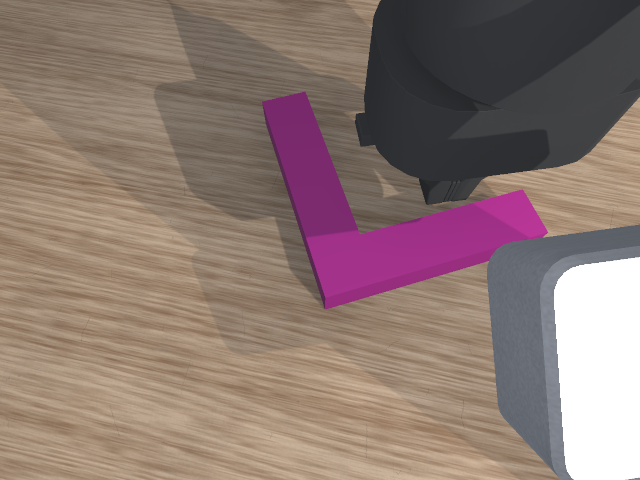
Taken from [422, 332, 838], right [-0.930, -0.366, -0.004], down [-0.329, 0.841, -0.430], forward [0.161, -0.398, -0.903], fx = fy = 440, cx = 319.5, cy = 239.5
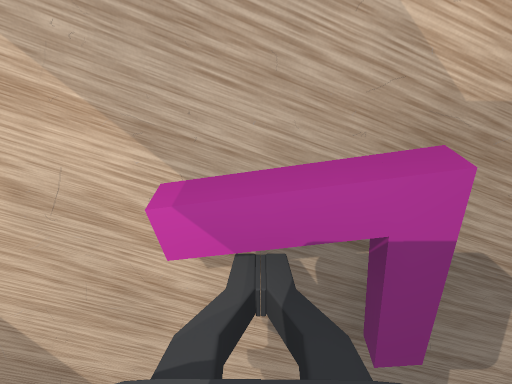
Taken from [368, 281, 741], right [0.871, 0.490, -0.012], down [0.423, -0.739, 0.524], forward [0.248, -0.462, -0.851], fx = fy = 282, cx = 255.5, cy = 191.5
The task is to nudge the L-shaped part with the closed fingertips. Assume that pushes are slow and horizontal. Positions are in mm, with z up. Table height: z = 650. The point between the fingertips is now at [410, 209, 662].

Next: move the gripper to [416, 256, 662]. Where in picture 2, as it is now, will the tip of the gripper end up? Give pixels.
[352, 184]

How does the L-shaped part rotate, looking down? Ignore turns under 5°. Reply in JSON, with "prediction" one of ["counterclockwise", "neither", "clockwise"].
{"prediction": "clockwise"}
